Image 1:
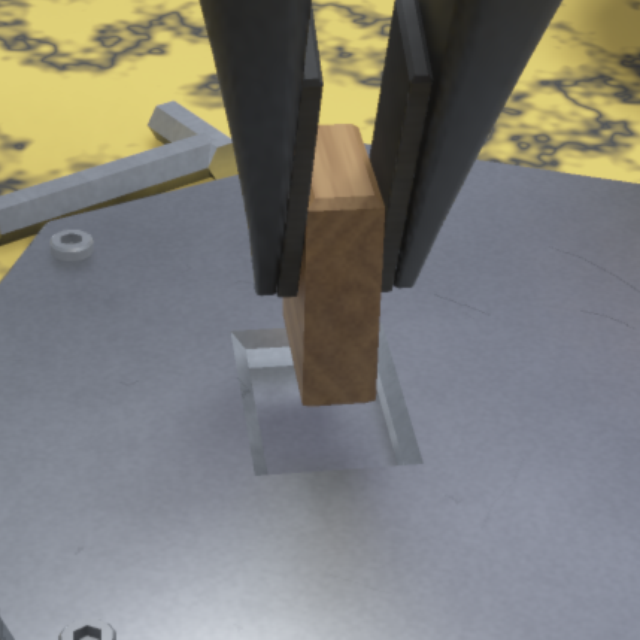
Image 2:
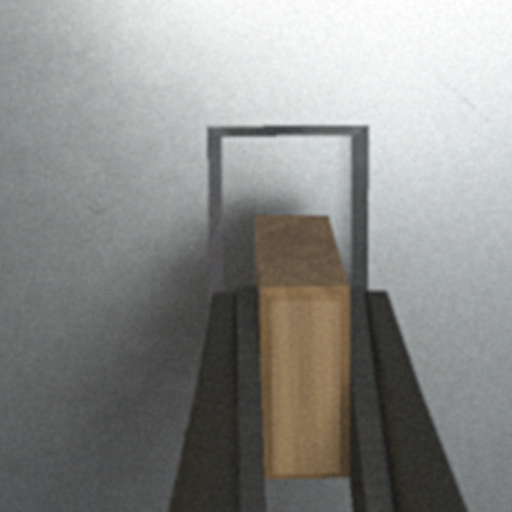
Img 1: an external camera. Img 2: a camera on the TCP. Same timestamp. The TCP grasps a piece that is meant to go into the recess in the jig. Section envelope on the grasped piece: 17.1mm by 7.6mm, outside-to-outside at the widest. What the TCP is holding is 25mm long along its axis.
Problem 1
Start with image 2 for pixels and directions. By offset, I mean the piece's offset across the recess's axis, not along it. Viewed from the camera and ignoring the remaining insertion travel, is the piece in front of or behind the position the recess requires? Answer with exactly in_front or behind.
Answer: behind
